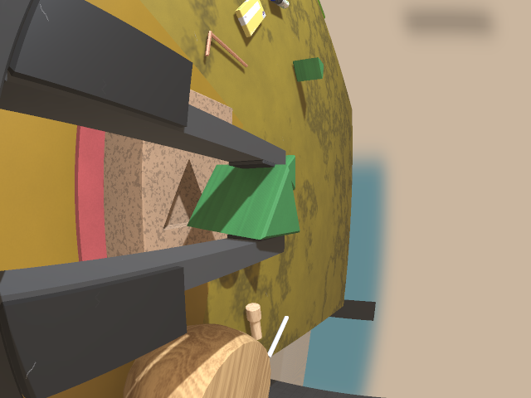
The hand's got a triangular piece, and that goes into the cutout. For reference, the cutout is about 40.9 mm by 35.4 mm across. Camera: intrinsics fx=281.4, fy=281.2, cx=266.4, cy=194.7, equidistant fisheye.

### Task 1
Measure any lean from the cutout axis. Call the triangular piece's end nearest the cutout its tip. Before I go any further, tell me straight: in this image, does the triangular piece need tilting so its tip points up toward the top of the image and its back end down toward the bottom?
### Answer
No
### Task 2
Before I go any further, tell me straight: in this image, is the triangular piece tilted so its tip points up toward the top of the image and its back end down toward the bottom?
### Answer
Yes
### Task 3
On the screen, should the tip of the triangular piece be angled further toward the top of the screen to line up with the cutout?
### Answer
No
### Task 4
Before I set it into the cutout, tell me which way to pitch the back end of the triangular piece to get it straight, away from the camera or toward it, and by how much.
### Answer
Away from the camera by 7.1°
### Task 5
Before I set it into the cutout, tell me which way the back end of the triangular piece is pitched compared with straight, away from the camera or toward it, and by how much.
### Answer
Toward the camera by 7.1°
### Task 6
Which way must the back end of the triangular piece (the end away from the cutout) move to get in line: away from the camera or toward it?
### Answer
Away from the camera
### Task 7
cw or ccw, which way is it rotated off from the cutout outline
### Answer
cw
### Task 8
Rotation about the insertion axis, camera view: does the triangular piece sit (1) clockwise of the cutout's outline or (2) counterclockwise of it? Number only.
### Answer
1
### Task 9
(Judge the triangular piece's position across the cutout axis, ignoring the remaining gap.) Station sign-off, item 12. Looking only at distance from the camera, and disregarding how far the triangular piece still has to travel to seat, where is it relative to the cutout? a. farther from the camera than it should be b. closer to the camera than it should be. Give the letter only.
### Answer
a
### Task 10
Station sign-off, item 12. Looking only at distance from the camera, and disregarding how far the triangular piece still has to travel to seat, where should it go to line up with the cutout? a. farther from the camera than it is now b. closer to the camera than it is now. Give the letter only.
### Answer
b
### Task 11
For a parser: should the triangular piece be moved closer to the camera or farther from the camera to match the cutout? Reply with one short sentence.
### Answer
It should be moved closer to the camera.
